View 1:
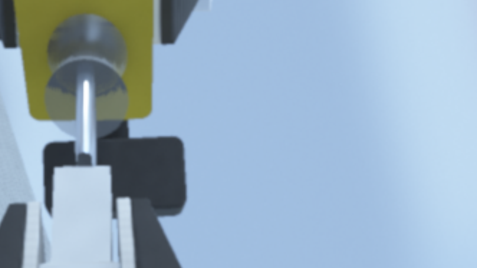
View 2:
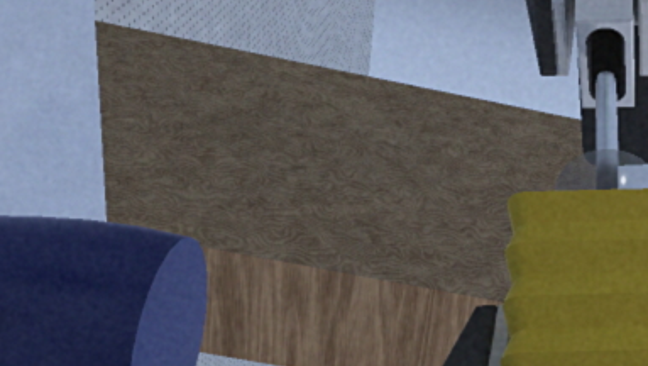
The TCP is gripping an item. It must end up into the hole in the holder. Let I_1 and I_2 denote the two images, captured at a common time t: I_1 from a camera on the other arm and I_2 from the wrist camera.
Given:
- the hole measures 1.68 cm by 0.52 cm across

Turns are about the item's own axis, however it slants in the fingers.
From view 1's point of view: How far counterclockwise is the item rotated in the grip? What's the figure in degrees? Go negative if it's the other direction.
0.0
